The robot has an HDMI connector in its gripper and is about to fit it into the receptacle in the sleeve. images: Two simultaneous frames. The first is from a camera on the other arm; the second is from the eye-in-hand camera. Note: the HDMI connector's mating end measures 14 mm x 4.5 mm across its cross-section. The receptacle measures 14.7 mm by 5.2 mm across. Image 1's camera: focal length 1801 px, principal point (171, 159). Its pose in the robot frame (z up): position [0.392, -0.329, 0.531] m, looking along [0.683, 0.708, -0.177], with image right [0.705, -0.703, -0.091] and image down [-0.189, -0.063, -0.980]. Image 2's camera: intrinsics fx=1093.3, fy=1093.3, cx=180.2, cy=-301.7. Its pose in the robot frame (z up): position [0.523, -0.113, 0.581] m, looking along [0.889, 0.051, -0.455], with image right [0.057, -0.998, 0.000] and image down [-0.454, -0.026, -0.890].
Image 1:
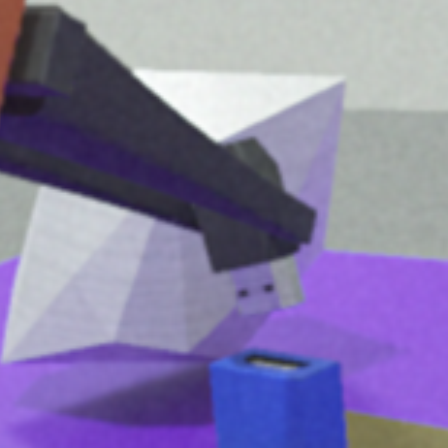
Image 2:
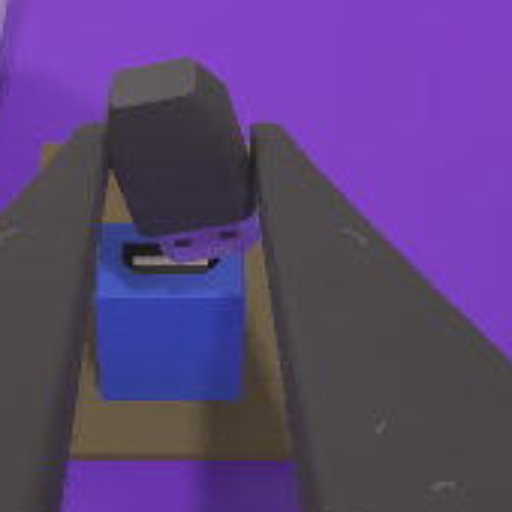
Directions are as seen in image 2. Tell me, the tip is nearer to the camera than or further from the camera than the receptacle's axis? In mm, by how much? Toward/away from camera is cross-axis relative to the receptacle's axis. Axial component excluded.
7 mm nearer

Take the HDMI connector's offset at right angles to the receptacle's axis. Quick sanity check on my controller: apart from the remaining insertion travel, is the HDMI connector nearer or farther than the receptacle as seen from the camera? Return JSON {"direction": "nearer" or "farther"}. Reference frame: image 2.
{"direction": "nearer"}

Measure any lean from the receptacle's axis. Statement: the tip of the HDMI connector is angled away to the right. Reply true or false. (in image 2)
true

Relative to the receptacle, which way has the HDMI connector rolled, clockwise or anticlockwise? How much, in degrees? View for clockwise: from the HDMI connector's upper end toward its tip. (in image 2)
0 degrees

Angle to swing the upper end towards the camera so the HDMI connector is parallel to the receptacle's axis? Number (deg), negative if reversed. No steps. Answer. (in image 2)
+1
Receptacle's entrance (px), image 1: (274, 362)
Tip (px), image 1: (270, 310)
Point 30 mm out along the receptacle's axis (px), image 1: (261, 206)
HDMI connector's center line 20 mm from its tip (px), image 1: (240, 204)
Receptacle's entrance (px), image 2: (170, 257)
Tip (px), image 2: (212, 244)
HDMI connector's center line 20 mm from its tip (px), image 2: (175, 144)
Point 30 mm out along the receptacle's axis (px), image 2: (169, 113)
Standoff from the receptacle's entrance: 13 mm
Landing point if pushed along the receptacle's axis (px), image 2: (211, 302)
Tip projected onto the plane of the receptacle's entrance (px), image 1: (275, 376)

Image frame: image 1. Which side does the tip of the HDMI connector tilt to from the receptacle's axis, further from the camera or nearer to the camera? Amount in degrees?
10 degrees nearer

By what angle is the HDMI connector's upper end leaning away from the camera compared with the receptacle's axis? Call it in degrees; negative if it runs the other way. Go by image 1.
+10

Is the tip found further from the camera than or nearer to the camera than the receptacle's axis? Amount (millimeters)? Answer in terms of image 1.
9 mm nearer

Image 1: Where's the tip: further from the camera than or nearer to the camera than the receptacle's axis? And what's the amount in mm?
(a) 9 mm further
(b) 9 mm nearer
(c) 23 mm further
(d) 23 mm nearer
b
